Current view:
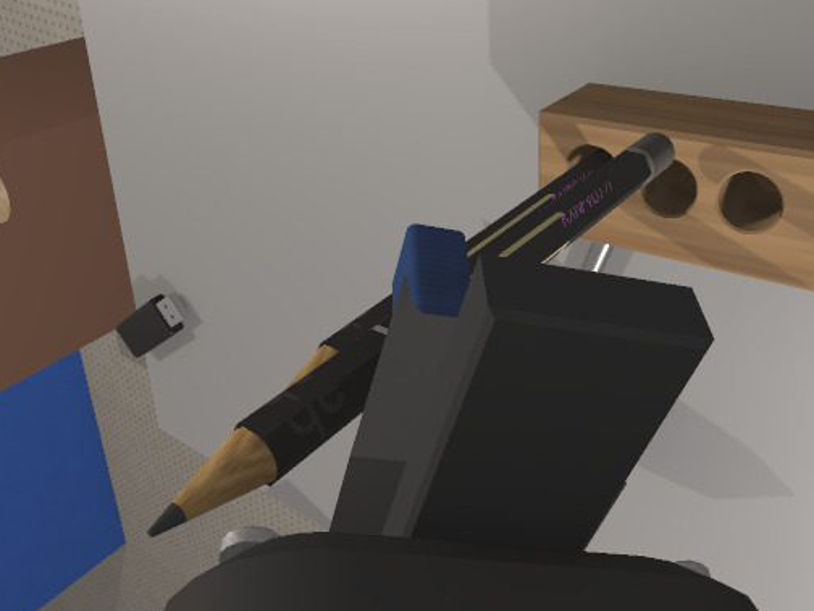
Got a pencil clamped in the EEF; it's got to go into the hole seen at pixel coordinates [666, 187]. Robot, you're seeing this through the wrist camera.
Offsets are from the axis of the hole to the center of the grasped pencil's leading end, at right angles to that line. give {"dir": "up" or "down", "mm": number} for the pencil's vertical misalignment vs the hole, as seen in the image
{"dir": "up", "mm": 11}

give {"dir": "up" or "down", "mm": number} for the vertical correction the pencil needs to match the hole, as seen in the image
{"dir": "down", "mm": 11}
